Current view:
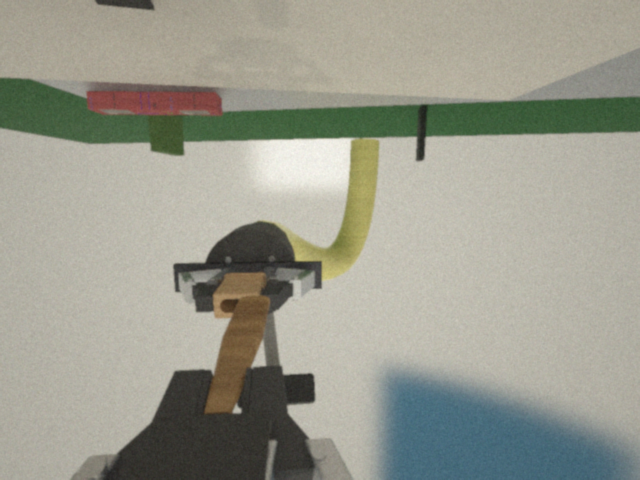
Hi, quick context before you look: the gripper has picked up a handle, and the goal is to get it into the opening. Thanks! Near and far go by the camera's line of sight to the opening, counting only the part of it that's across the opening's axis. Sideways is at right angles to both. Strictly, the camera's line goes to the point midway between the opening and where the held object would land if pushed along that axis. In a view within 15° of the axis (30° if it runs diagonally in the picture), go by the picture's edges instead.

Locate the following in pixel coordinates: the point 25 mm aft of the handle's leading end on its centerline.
[248, 319]
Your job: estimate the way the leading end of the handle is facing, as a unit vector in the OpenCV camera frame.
[-0.08, -0.20, 0.98]
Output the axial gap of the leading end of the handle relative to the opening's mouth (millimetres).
12.0
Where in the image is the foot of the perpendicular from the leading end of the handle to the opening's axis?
[232, 314]
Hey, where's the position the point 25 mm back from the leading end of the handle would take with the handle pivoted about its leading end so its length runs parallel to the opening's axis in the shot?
[249, 317]
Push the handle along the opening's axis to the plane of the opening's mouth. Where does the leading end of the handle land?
[257, 291]
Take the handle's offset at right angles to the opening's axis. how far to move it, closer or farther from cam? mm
farther, 12.6 mm
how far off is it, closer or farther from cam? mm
closer, 12.6 mm
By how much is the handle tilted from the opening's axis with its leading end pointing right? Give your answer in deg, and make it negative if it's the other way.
0
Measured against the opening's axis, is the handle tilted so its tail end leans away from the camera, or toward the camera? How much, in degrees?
2 degrees away
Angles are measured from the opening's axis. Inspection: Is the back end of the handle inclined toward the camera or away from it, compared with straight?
The back end is inclined 2° away from the camera.
